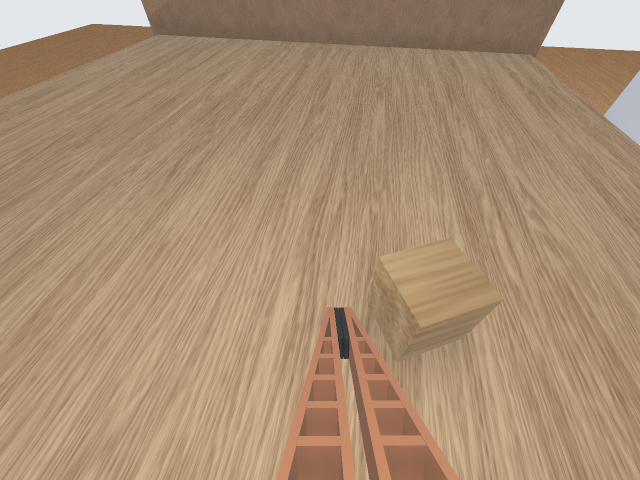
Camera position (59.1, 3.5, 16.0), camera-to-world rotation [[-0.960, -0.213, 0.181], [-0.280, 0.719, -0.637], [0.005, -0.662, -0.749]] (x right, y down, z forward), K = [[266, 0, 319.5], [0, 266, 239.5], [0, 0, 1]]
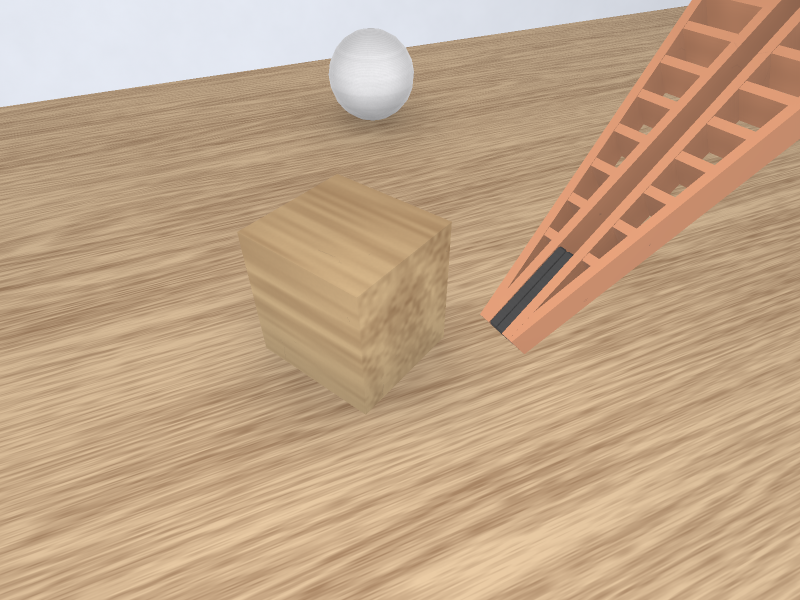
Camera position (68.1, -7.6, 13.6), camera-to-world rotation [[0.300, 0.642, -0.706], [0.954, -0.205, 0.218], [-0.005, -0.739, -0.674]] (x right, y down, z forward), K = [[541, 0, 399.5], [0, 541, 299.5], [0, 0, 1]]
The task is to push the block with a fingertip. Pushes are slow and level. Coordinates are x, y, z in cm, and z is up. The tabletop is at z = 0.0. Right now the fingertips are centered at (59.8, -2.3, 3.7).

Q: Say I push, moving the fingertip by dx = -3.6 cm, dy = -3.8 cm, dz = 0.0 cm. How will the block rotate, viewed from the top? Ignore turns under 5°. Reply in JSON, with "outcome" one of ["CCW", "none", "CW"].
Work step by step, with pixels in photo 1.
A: The push goes from (338, 316) to (416, 271).
In photo 1, it goes mostly right.
The center of mass is at (423, 300). Projected to the push's height, it's at (430, 287).
The push's line passes above the center of mass.
Pushing right, above the center of mass, turns it clockwise.
Answer: {"outcome": "CW"}
